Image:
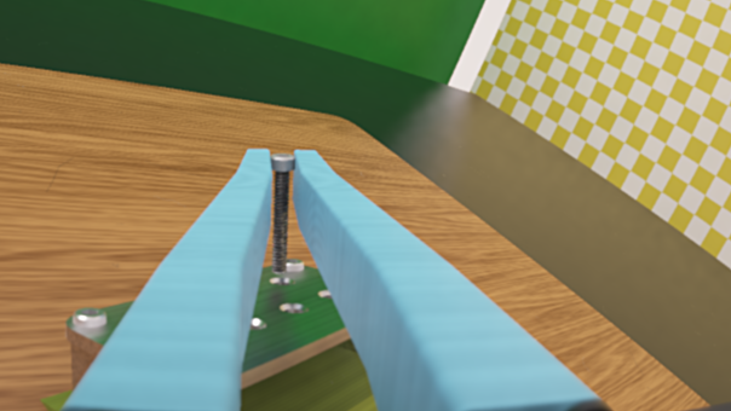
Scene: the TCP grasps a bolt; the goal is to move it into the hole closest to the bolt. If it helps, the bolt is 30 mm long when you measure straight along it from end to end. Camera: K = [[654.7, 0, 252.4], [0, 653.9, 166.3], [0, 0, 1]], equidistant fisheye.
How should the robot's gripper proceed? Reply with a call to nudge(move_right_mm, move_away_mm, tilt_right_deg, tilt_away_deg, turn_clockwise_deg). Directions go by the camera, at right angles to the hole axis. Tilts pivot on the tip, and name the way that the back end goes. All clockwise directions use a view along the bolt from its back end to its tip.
nudge(1.0, 0.3, 1, 6, 0)
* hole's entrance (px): (282, 281)
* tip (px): (279, 271)
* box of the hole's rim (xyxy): [273, 278, 291, 284]
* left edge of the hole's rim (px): (273, 280)
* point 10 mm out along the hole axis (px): (284, 243)
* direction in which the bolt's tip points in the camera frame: [-0.02, 0.98, 0.21]
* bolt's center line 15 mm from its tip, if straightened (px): (282, 213)
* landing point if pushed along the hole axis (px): (278, 281)
